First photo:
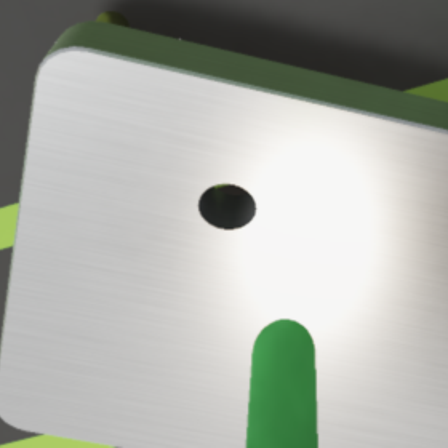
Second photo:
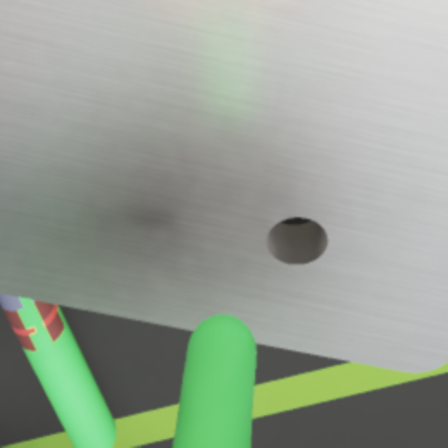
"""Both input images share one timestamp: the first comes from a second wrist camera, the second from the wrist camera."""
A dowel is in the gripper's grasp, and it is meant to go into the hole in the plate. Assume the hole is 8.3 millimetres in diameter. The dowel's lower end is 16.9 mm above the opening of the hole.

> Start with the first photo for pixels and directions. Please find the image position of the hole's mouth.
(227, 207)

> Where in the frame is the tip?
(284, 327)

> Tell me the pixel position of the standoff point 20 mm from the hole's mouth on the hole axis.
(203, 324)

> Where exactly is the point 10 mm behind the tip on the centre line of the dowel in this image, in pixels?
(282, 402)

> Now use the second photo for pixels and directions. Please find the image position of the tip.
(225, 324)

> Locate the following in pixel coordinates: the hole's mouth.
(297, 241)

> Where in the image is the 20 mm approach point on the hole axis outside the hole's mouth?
(305, 372)

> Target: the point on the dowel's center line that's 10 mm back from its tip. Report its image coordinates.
(216, 404)

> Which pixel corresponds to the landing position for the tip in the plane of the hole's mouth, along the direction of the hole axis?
(229, 218)

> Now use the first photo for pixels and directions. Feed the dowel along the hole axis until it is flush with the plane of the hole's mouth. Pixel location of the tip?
(293, 229)

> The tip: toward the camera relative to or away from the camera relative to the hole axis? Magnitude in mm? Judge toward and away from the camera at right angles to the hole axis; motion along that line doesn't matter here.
2.5 mm away

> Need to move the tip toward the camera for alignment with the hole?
yes

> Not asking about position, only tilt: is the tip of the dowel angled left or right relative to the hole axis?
left
